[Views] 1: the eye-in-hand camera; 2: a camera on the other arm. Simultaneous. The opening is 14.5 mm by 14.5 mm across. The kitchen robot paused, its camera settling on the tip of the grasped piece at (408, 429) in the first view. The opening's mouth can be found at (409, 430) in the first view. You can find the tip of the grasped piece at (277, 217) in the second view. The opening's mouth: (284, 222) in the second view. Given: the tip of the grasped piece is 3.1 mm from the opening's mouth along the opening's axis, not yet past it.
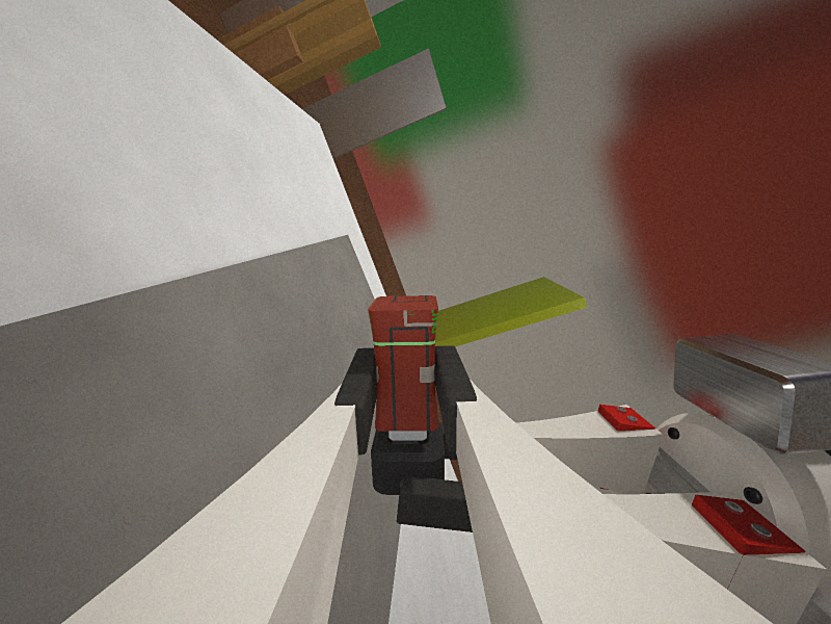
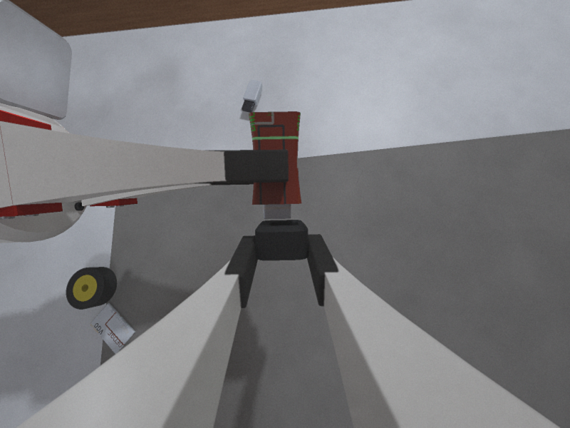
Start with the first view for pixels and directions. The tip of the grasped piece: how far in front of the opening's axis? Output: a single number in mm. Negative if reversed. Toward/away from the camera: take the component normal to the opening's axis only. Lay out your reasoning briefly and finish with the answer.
The first view: tip at (408, 429), opening at (409, 430)
The second view: tip at (277, 217), opening at (284, 222)
Let g be the gap along the axis, d the offset away from the first view's camera, and s the offset to the right in the first view
s ≈ -0.1 mm
In the first view it looks 0.5 mm out along the axis: 0.83 g + 0.56 d = 0.5
In the second view it looks -3.6 mm across the axis (right is positive): 1.0 d + 0.07 s = -3.6
Solving: g = 3.0 mm, d = -3.6 mm
Final answer: 3.6
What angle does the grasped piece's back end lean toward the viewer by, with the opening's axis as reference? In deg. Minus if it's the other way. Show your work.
Tip at (408, 429)
30 mm back along its center line: (406, 355)
If it were straight, that would be at (406, 355)
The difference has a component of 0.0 px away from the viewer
At about 1.03 px/mm, that's 0.0 / 1.03 = 0.0 mm
Its back end leans asin(0.0 / 30) = 0° that way
Final answer: 0
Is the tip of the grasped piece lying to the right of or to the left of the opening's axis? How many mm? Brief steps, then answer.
Tip at (408, 429), opening at (409, 430)
Gap along the axis ≈ 3.1 mm
Pushed straight in, it lands at (408, 436)
Its miss has a component of 0.3 px to the left
Scale that way ≈ 2.57 px/mm
Offset = 0.3 / 2.57 = 0.1 mm
Final answer: 0.1 mm left
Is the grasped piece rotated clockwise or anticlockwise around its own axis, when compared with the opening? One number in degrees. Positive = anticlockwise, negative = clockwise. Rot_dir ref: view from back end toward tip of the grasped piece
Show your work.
Across its tip, its midline runs from (391, 429) to (425, 429)
Matched to the opening, that would run from (391, 429) to (425, 429)
So it's rolled about 0°
Final answer: 0
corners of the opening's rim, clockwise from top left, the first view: (392, 420), (427, 420), (427, 442), (388, 442)
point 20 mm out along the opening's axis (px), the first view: (407, 384)
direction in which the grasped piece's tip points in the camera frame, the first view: [0.02, 0.97, 0.23]
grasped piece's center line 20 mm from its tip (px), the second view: (276, 179)
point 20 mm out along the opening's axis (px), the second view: (283, 185)
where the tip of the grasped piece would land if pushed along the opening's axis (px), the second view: (277, 223)
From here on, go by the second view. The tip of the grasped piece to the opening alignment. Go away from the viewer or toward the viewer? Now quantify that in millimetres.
0.1 mm away
